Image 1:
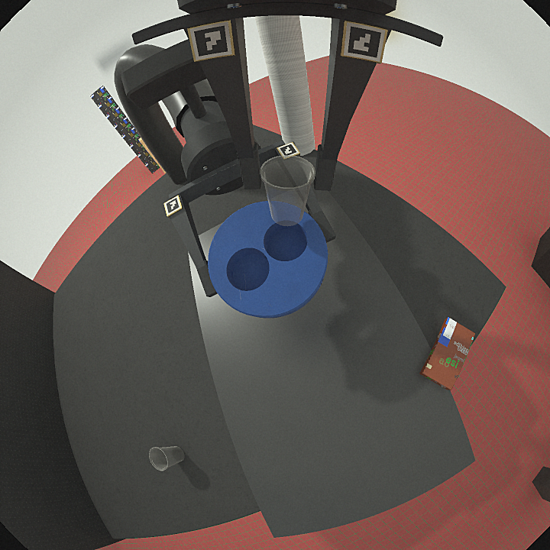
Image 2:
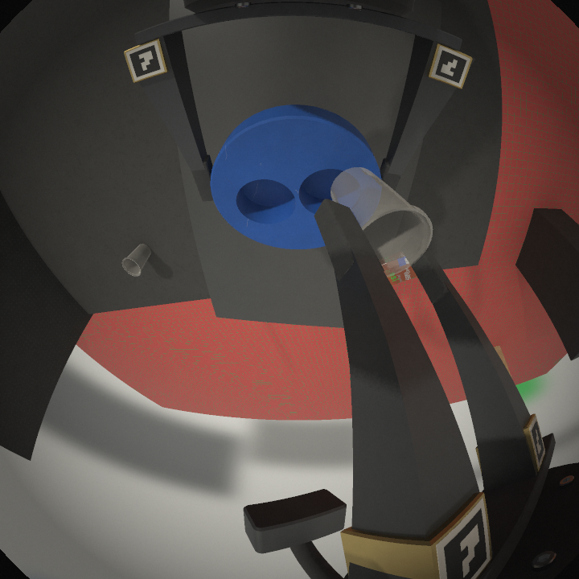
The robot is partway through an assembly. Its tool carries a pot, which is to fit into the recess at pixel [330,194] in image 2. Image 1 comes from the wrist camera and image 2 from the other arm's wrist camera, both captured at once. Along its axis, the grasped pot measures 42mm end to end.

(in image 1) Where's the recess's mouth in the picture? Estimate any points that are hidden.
(285, 240)
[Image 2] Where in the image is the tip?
(354, 189)
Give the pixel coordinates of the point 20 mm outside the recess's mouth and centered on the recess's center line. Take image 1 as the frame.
(282, 229)
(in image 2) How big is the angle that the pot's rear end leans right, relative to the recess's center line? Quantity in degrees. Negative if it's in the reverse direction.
+12.8
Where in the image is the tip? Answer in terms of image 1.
(287, 213)
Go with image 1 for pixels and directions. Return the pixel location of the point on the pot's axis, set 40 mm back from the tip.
(287, 172)
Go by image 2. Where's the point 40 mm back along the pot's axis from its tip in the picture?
(391, 244)
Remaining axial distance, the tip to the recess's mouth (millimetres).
12.2 mm
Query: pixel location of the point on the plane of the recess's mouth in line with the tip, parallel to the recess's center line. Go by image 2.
(351, 175)
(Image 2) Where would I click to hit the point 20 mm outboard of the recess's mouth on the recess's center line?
(333, 219)
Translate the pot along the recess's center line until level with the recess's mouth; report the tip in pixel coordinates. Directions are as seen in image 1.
(288, 220)
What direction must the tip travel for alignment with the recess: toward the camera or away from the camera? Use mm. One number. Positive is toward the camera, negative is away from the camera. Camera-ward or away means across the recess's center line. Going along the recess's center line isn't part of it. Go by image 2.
-10.9
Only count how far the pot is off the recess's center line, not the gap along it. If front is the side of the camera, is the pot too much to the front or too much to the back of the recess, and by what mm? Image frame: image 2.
Too much to the front, 10.9 mm.
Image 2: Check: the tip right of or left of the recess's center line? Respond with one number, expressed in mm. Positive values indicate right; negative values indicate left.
+12.9
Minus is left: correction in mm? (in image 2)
-12.9 mm
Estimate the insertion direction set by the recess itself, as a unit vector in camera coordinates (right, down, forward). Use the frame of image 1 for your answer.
[0.13, 0.21, 0.97]
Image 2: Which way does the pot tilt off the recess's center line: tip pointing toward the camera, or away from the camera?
Away
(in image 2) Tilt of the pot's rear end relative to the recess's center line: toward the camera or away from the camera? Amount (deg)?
Toward, 6.2°
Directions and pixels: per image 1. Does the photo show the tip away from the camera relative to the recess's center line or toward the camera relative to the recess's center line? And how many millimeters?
Away, 15.8 mm
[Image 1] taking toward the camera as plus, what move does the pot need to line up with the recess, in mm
+15.8 mm
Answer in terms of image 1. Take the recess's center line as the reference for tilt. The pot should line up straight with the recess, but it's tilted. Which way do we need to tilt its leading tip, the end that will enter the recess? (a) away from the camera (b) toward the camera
a
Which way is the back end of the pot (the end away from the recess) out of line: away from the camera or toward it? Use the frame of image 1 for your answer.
Away from the camera
